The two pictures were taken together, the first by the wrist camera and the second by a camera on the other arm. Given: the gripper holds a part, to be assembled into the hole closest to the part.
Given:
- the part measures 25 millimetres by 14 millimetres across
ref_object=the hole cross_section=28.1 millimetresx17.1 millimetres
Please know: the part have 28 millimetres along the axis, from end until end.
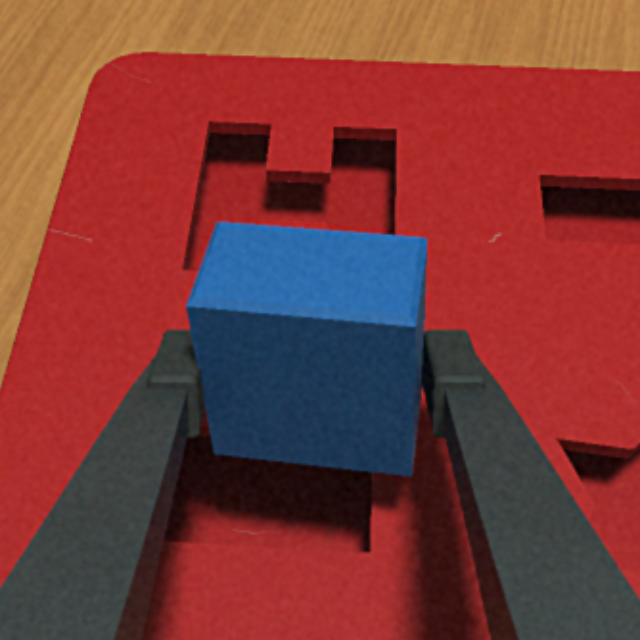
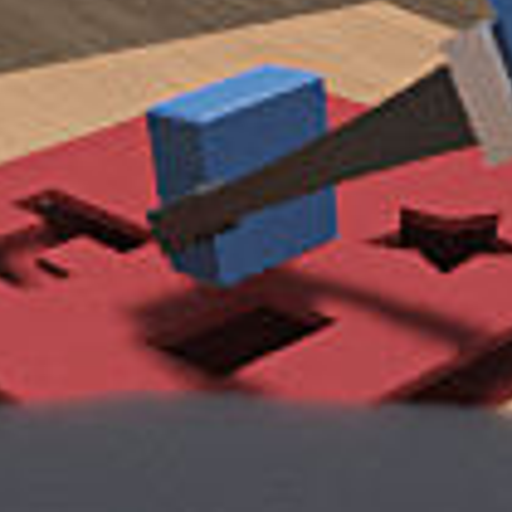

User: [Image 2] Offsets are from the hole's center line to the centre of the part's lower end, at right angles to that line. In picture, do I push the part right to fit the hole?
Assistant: No
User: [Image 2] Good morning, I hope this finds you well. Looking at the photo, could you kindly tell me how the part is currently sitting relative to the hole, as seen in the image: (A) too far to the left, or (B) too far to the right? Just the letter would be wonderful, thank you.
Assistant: B
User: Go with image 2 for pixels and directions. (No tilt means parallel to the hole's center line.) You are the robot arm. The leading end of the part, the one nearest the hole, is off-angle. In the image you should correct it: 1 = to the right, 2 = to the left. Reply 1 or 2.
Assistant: 2
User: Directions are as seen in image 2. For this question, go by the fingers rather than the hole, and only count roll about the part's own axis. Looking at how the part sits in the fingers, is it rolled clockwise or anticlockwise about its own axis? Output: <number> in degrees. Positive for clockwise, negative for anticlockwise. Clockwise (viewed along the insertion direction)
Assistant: 10
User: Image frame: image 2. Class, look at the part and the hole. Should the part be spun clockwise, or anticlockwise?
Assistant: anticlockwise
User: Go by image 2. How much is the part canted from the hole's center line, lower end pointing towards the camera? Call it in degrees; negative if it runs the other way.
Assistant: 3
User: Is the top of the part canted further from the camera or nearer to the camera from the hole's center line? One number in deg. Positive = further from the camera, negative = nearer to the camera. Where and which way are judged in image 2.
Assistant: 3
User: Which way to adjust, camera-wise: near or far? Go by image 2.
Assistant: Near.
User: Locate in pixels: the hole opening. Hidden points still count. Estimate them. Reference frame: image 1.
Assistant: (267, 486)
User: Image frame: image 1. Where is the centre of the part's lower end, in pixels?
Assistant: (321, 424)
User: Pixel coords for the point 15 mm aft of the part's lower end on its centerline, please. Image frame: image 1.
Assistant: (315, 346)
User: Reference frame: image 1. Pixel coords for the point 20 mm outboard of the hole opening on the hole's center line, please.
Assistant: (261, 411)
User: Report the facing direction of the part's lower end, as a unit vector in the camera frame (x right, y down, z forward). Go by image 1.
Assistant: [0.05, 0.73, 0.68]
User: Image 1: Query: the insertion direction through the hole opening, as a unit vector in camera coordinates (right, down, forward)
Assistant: [0.00, 0.62, 0.78]
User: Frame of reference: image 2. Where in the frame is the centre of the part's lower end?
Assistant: (255, 256)
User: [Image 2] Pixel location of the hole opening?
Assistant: (243, 331)
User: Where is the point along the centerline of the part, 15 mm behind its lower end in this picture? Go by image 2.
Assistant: (244, 169)
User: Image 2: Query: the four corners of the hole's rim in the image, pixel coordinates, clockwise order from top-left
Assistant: (144, 342), (265, 288), (340, 321), (219, 379)
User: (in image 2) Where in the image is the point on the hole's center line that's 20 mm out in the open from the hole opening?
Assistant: (246, 218)
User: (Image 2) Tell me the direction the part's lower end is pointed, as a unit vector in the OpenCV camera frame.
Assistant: [0.17, 0.88, 0.45]
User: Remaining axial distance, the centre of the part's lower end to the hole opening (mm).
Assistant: 9.7 mm
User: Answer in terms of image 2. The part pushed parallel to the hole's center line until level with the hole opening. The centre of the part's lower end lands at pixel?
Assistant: (253, 309)
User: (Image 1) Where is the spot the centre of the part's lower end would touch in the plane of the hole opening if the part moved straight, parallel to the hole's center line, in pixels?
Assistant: (320, 459)
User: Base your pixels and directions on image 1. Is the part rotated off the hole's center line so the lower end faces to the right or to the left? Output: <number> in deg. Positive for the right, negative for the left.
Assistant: 2
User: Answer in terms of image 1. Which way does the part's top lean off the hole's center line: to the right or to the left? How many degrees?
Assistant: left, 2 degrees
